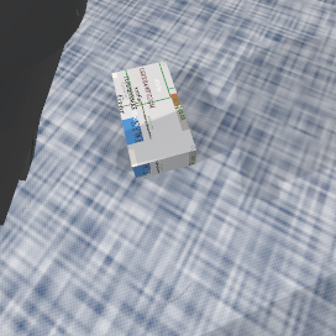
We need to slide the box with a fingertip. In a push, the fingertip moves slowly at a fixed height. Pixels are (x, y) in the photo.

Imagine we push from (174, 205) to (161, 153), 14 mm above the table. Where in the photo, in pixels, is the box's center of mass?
(151, 116)

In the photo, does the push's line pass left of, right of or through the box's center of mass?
Through it

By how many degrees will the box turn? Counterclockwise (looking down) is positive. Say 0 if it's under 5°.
0
